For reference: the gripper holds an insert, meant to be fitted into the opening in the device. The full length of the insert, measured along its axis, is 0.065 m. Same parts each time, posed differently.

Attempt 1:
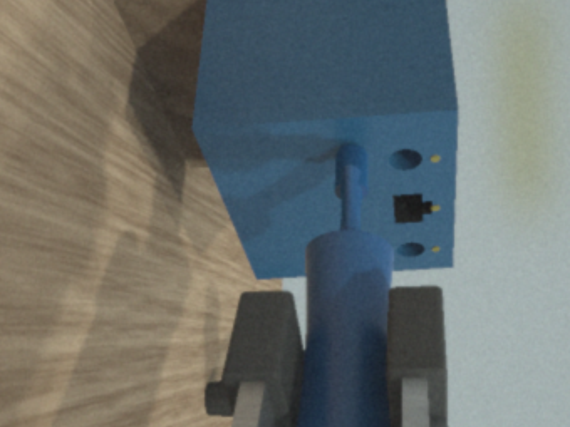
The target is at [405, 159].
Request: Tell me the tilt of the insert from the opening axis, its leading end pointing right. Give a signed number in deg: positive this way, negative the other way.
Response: 2

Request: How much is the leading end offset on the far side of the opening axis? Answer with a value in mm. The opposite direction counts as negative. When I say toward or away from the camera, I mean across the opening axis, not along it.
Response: -4.0

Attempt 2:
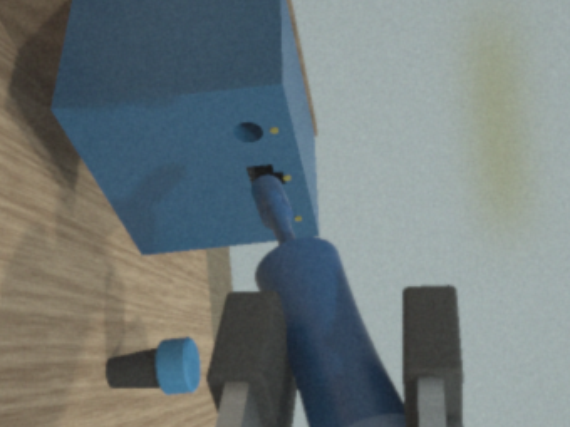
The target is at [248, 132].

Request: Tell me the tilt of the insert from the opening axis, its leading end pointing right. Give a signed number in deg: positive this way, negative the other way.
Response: -14

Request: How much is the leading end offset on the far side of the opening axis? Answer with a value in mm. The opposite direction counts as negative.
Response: -11.2

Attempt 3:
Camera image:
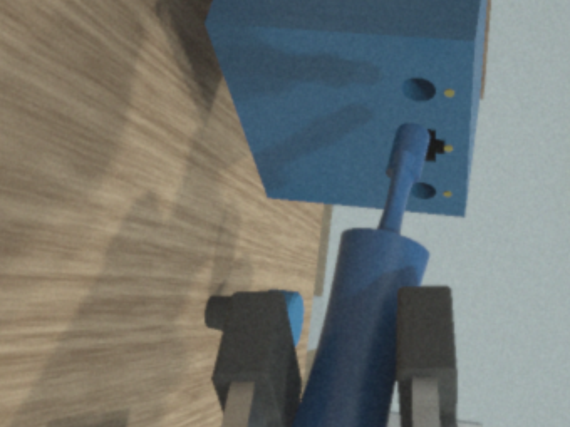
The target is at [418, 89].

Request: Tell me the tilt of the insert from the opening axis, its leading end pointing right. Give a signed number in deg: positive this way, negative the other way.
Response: 4

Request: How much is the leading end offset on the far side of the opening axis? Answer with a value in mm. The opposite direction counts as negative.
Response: -2.1

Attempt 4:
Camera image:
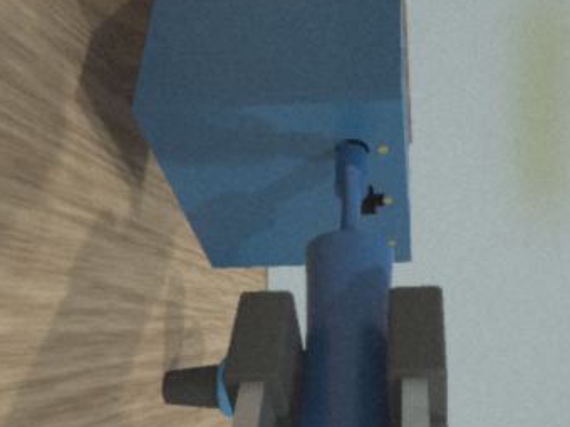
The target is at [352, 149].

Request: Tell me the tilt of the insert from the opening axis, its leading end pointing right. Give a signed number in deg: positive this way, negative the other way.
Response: 0

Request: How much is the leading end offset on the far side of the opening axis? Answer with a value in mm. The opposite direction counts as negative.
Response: 0.0

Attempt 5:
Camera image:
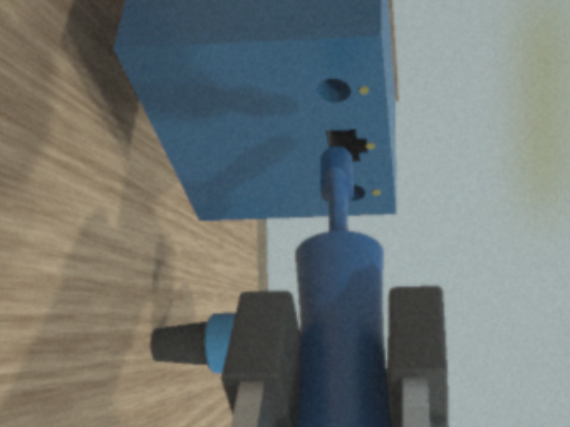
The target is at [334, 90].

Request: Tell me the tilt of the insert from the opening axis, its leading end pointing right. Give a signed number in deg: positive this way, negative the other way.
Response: -3

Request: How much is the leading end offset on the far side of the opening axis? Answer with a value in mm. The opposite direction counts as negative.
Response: 5.7

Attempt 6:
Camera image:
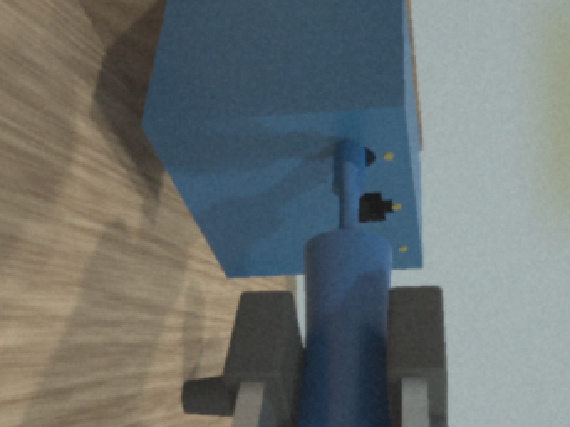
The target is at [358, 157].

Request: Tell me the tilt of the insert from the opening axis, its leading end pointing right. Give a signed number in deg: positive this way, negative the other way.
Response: -1

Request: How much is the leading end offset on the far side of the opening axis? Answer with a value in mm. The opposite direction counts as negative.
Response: -3.3
